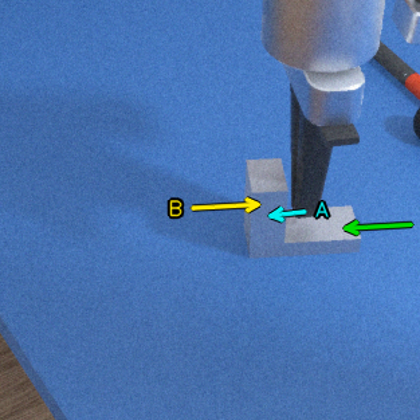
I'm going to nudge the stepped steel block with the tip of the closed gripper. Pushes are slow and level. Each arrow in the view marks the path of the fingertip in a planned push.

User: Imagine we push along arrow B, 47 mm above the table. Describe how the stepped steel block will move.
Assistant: It slides, and turns counterclockwise by about 10° (seen from above).

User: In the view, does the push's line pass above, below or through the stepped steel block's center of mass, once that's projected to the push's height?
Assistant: Below it

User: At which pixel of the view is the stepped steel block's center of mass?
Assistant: [282, 216]

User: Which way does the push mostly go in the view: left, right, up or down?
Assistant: right

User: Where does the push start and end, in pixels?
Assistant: From [193, 208] to [257, 204]
